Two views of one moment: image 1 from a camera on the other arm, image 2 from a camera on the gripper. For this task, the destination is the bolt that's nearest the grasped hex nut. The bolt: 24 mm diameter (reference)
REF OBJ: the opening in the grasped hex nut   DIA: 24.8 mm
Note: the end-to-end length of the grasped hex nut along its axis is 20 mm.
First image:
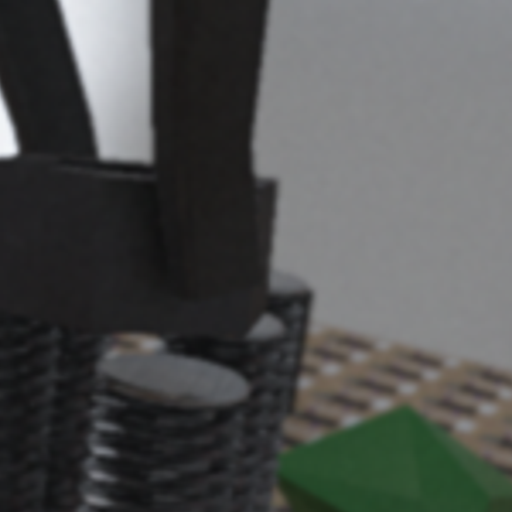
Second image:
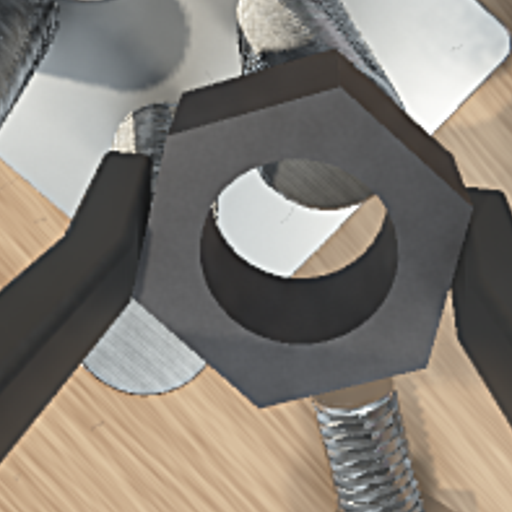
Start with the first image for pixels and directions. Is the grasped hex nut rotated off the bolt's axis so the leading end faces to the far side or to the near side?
near side
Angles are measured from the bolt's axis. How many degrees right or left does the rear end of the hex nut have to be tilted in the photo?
3.3° right.
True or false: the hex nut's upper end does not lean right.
true
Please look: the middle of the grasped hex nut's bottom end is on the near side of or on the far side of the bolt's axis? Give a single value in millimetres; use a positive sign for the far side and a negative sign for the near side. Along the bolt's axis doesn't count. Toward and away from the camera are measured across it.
+1
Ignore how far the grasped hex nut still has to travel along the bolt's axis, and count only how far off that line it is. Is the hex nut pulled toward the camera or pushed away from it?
pushed
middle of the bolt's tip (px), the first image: (174, 373)
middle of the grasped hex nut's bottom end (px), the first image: (127, 310)
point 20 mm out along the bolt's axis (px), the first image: (192, 240)
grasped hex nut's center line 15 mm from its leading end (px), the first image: (134, 207)
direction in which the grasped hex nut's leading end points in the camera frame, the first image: [-0.10, 0.96, 0.27]
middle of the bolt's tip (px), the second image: (329, 137)
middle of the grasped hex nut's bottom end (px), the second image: (298, 196)
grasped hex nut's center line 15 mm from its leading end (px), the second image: (298, 237)
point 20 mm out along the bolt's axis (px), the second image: (344, 181)
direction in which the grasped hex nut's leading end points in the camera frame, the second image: [0.10, -0.22, 0.97]
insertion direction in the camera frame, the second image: [0.02, -0.20, 0.98]
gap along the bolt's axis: 8 mm
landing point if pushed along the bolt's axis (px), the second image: (294, 177)
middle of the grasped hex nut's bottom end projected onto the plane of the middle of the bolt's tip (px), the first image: (121, 364)
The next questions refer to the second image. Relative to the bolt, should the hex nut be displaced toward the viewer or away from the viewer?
Toward the viewer
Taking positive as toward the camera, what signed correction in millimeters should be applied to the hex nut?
+5 mm
